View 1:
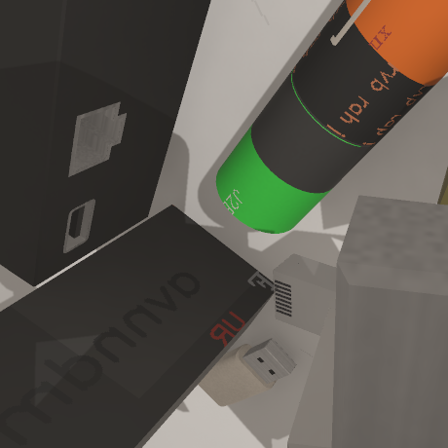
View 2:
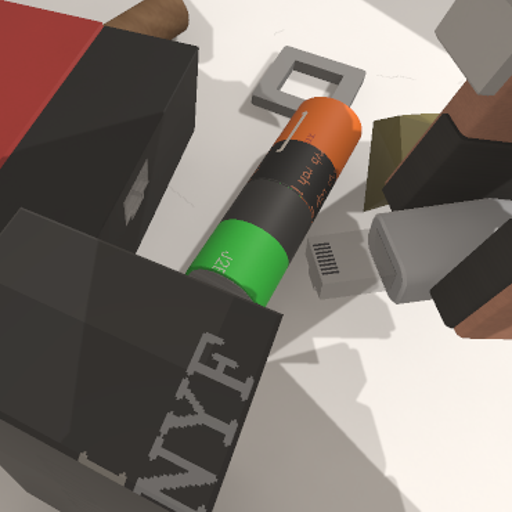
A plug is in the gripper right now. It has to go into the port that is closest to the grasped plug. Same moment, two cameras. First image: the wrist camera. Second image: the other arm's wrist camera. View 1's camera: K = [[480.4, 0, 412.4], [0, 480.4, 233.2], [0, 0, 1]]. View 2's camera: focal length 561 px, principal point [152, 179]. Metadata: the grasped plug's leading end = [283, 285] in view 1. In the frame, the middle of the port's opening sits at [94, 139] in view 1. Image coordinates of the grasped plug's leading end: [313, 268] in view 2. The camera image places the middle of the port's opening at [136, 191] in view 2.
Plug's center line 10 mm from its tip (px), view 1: [328, 301]
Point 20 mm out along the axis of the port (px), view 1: [186, 204]
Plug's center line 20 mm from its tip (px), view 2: [407, 255]
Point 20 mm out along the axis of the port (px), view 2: [218, 216]
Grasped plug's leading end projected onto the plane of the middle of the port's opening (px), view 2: [129, 211]
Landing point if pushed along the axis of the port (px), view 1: [97, 156]
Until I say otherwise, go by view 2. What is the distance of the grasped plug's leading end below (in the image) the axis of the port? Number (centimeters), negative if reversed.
0.5
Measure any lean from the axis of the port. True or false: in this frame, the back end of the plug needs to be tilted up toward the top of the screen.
False
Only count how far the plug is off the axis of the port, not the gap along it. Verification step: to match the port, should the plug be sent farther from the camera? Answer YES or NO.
YES
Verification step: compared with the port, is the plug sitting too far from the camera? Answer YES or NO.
NO
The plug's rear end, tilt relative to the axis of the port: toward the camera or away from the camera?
Away
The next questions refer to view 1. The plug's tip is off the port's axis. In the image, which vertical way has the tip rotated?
Down
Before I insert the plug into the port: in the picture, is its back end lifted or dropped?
Lifted
